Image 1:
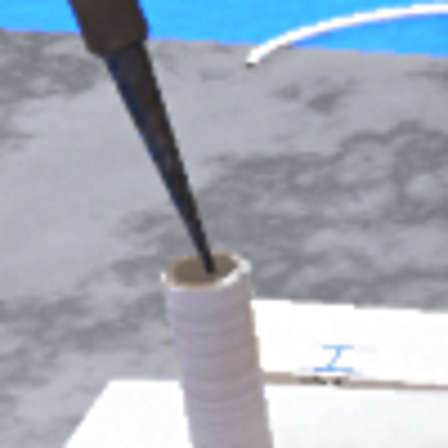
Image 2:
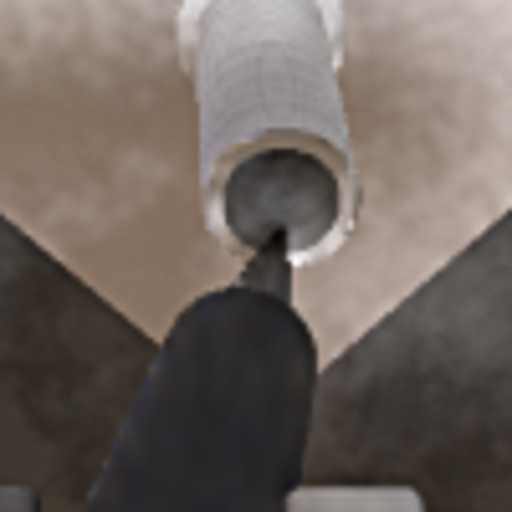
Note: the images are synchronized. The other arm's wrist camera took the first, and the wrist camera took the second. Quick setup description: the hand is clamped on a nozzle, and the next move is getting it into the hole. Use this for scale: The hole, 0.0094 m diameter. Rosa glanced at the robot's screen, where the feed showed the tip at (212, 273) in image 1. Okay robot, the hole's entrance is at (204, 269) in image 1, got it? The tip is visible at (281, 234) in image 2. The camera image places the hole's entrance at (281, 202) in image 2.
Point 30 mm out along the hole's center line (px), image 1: (174, 75)
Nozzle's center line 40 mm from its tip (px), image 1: (108, 11)
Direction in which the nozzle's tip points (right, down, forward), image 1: [0.32, 0.90, 0.29]
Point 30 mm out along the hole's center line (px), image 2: (307, 417)
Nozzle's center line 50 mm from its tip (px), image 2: (215, 442)
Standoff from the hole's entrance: 0.3 mm
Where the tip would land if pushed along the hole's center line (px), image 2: (280, 232)
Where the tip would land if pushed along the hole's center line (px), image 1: (213, 275)
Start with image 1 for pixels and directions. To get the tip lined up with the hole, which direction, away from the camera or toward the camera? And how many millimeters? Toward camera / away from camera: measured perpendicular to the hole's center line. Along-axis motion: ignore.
Away, 2.5 mm
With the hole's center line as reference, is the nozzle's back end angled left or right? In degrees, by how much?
Left, 13°
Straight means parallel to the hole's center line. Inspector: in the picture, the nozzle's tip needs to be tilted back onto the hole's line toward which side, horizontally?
Left
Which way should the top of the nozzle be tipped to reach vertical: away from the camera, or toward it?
toward
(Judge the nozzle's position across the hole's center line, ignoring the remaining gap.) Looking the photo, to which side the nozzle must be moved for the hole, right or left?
Left
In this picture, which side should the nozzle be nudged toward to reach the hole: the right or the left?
It should be nudged toward the left.
